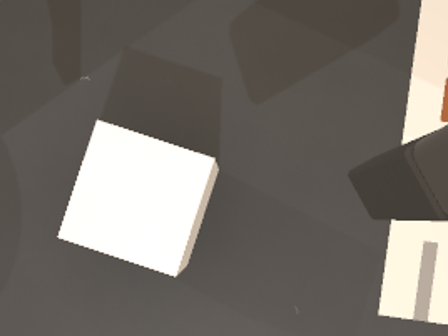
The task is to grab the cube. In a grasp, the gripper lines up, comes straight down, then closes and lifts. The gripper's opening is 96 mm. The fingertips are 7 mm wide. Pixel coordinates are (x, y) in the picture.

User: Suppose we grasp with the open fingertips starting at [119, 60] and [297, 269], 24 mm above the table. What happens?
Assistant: It slips out as the fingers close.
